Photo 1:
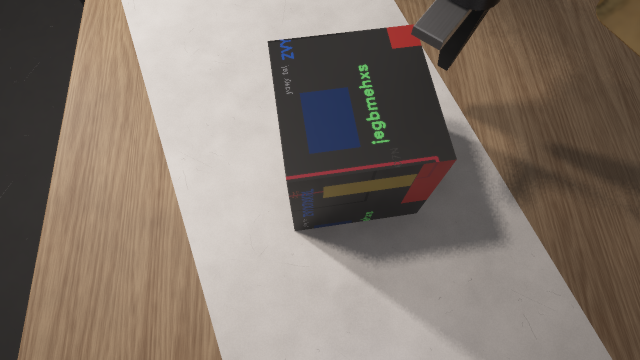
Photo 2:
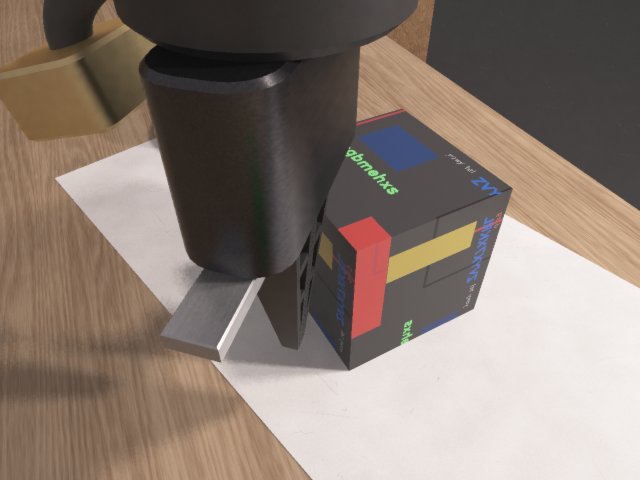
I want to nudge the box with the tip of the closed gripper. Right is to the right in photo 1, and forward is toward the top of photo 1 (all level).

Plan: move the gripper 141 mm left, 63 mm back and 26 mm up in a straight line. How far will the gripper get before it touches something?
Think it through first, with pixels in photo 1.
Path of the gripper's tip: [445, 63] to [215, 124]
Height above the table: 47 mm to 73 mm
After 18 mm, a finger hits the box at [418, 35].
Answer: About 18 mm
